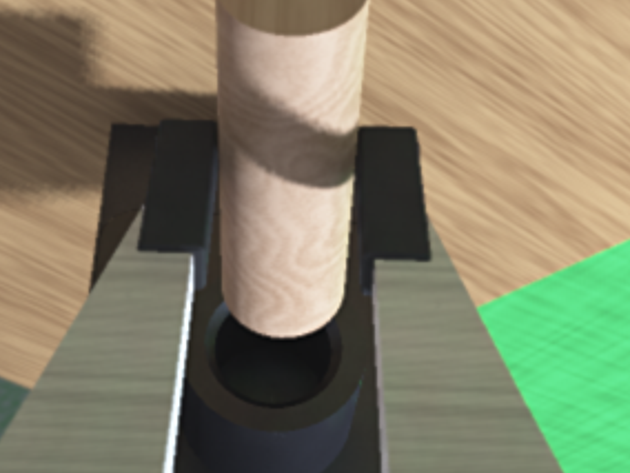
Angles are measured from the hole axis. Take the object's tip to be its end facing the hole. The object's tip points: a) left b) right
b

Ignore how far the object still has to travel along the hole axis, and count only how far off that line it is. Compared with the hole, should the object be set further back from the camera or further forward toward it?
Further back

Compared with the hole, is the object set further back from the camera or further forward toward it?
Further forward

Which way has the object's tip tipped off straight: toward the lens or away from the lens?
Toward the lens, by 4°.
